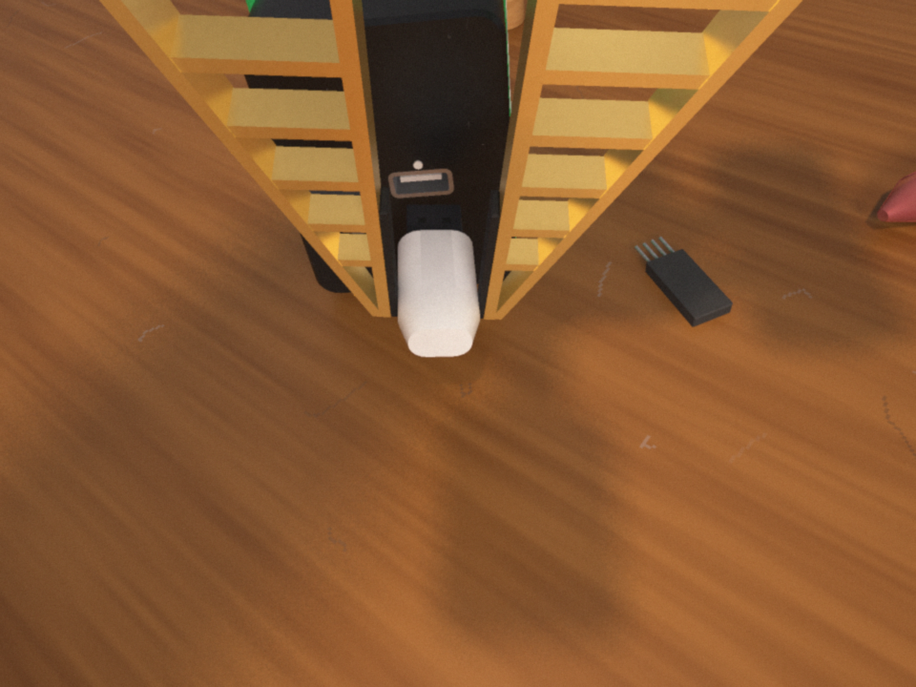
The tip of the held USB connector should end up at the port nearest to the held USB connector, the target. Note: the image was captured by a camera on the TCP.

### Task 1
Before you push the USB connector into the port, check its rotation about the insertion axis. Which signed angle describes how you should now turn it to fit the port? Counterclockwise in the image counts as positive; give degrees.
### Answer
+7°
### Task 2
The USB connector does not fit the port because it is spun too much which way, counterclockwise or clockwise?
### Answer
clockwise
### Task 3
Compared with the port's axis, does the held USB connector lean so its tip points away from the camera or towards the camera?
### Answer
away
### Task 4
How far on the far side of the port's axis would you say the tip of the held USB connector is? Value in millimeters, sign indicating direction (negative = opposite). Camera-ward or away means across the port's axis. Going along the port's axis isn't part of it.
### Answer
0
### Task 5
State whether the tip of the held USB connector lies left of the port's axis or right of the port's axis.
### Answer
right
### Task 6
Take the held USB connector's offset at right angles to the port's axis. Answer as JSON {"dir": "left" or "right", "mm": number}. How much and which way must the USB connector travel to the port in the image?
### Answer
{"dir": "left", "mm": 3}
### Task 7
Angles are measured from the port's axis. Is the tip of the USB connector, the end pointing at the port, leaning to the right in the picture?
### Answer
No
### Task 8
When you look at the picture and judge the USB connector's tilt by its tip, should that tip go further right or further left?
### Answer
The tip should go further right.
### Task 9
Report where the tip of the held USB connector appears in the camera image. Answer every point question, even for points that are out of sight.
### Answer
[433, 212]
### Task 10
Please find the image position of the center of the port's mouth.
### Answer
[421, 183]
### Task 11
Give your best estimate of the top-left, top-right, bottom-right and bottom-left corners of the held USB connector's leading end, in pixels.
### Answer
[406, 204], [460, 203], [459, 219], [406, 220]
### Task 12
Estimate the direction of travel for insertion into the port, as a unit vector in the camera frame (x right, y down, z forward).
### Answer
[0.00, -0.78, 0.63]
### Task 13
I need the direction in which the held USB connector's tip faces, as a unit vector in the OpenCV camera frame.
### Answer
[-0.06, -0.75, 0.66]
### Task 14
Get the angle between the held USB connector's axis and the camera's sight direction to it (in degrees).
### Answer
38
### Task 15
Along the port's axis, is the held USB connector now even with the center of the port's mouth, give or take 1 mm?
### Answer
no
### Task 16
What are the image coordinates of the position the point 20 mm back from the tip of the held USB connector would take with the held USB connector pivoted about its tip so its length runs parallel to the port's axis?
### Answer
[431, 275]
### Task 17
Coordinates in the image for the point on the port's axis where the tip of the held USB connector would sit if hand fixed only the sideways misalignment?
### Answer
[419, 213]
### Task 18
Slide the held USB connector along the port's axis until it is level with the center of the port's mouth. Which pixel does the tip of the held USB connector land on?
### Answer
[434, 182]
